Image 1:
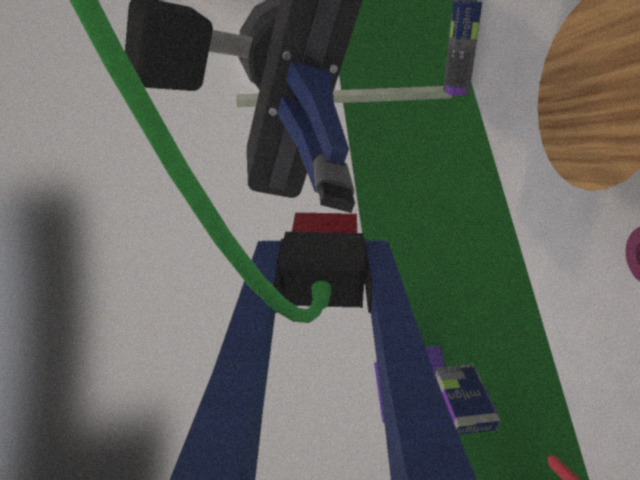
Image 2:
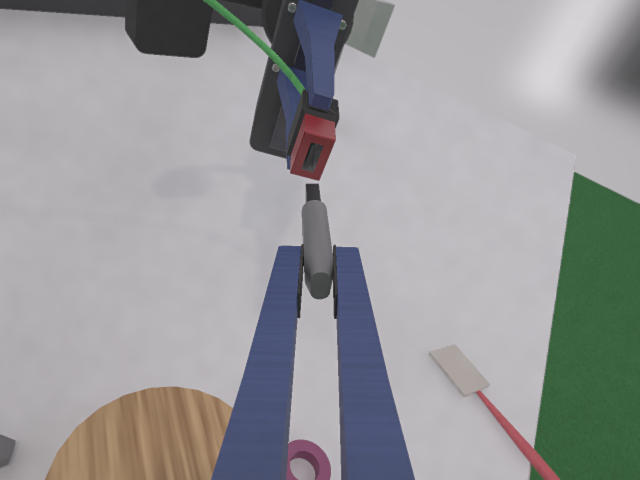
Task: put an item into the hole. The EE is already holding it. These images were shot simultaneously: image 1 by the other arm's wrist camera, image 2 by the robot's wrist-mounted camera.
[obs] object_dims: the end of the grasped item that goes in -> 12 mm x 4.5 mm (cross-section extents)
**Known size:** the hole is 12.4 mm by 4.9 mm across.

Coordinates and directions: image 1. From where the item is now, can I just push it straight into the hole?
Not yet. Tilt the item's tail end 6 degrees right, pivoting on its tip. Roll it 17 degrees clockwise, as seen from its tail end. Shift the item 3.6 mm left and 1.0 mm toward the camera. Then push it straight in.
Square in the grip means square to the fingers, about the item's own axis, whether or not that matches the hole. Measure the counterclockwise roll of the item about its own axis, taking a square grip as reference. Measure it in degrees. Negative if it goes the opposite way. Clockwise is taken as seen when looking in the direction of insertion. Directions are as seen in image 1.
0
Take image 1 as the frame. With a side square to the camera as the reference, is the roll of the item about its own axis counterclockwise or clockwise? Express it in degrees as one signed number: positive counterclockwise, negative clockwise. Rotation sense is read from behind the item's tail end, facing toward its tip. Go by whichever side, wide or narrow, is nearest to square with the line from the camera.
28
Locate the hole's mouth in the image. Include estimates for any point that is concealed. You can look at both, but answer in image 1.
(325, 228)
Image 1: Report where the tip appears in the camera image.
(337, 204)
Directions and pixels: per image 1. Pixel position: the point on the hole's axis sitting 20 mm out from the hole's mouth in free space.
(327, 199)
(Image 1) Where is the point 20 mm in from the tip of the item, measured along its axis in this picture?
(333, 181)
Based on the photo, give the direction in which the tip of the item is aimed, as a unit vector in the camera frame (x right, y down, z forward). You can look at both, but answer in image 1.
[0.06, 0.50, -0.87]
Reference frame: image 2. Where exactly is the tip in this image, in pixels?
(312, 198)
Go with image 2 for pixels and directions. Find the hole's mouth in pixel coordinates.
(312, 157)
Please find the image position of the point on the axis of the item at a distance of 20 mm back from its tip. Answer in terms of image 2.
(315, 234)
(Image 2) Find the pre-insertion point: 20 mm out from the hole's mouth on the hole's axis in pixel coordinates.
(312, 191)
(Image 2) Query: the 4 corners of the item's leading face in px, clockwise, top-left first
(305, 183), (319, 182), (318, 212), (305, 212)
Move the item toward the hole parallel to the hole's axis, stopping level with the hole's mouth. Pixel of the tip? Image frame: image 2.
(312, 166)
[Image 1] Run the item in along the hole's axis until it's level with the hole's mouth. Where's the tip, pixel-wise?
(337, 231)
